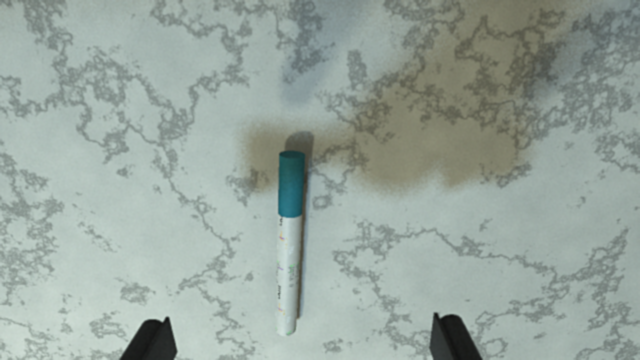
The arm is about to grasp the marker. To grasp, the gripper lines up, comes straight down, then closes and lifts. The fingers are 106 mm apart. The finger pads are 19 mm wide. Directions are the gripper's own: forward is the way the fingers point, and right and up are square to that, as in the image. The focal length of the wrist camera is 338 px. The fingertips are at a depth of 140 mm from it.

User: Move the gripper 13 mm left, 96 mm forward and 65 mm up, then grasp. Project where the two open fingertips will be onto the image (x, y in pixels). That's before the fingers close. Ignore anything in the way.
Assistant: (196, 126) and (371, 123)

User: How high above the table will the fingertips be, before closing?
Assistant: 5 mm

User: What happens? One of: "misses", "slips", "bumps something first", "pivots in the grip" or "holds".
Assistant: misses

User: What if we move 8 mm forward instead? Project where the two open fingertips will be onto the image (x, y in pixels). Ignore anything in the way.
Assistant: (181, 319) and (425, 315)
